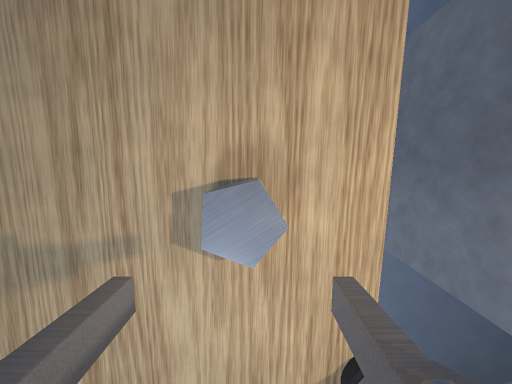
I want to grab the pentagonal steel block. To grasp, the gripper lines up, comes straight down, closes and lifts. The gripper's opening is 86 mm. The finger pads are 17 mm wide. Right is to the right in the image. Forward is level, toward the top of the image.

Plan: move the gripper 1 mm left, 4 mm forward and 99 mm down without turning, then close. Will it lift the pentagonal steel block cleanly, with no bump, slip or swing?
No

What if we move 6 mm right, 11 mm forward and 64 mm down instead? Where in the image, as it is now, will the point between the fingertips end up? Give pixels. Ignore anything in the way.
(249, 227)

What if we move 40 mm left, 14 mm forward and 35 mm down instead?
(170, 236)

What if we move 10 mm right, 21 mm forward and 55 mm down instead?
(255, 215)

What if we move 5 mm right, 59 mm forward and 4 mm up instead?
(242, 157)

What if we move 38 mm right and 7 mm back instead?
(320, 308)

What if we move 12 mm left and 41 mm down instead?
(221, 254)

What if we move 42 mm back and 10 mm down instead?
(236, 358)

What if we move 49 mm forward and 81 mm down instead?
(243, 173)
